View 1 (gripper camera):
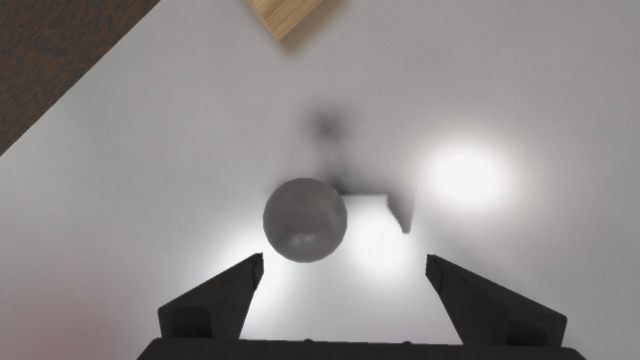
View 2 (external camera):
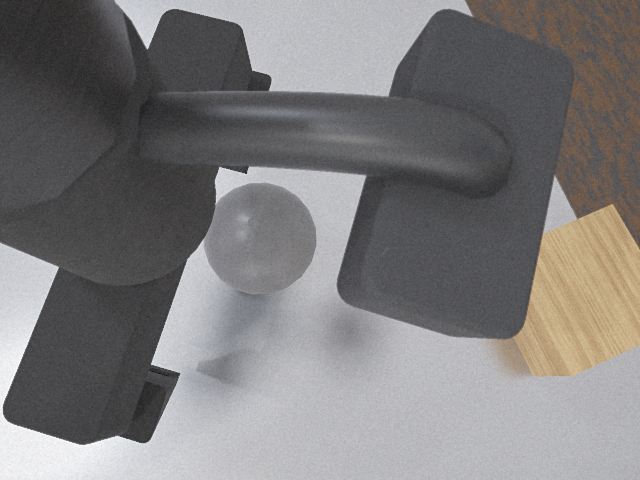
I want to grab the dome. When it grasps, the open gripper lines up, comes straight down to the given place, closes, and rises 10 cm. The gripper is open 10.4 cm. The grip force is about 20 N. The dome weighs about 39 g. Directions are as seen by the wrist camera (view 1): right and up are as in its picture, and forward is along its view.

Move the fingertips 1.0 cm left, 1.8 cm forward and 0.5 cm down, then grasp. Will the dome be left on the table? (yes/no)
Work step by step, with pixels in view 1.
Open fingertips: (255, 260) and (400, 262)
Their height above the table: 1.2 cm
Way in: clear.
The fingers overlap it by 1.2 cm from their tips.
They only catch its edge, so the first finger pushes it aside.
Answer: yes

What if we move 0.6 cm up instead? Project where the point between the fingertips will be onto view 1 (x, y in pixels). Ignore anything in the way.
(344, 254)

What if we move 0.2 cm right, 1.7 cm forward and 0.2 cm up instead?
(345, 252)

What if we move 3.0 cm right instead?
(390, 263)
